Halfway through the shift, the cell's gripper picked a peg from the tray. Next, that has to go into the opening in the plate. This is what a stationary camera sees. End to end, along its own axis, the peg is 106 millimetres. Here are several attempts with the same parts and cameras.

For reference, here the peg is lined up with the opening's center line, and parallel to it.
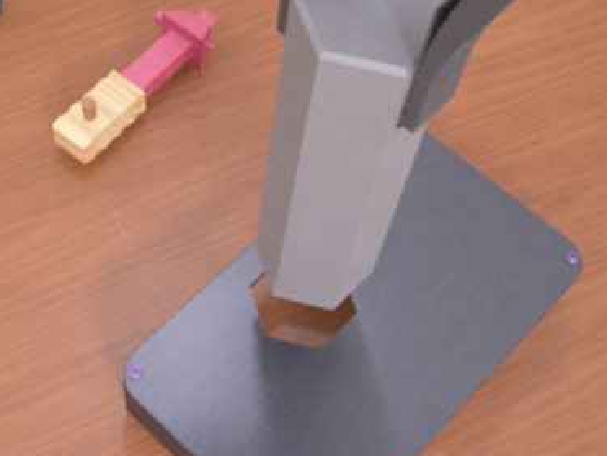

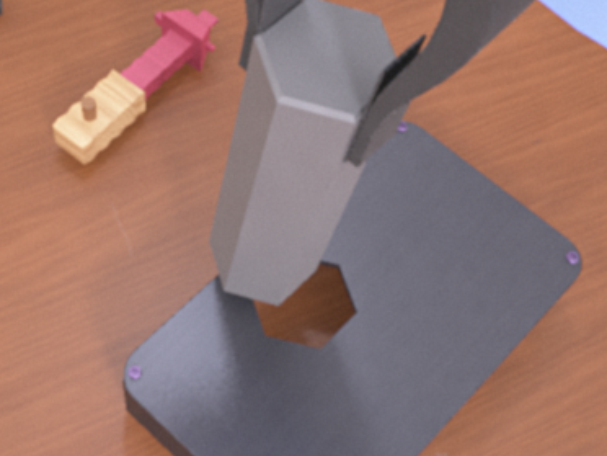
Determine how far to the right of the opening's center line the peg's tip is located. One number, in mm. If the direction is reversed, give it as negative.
-15.2

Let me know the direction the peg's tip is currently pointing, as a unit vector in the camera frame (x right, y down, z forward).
[-0.11, 0.41, 0.91]

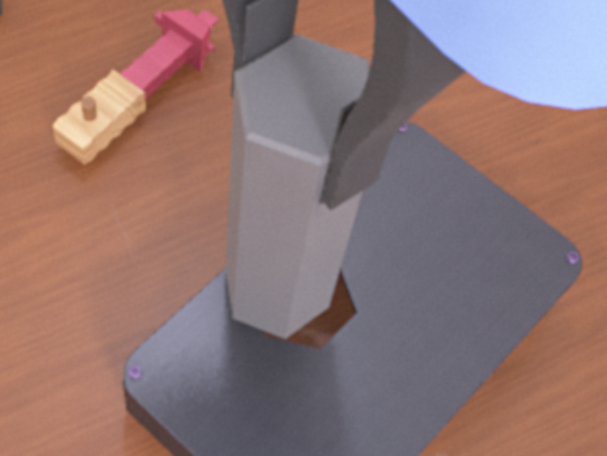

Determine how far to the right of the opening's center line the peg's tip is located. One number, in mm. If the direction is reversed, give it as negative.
-8.8

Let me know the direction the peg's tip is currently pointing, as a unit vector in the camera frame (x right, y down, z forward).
[-0.02, 0.41, 0.91]

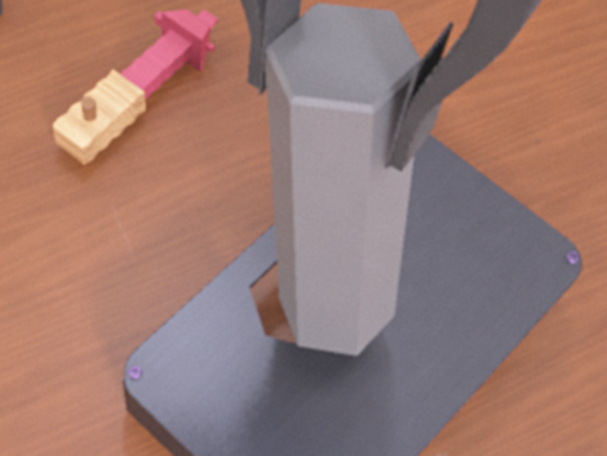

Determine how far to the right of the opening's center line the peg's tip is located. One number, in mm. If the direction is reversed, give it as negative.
10.4

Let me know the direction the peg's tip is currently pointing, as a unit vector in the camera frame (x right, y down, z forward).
[0.08, 0.54, 0.84]
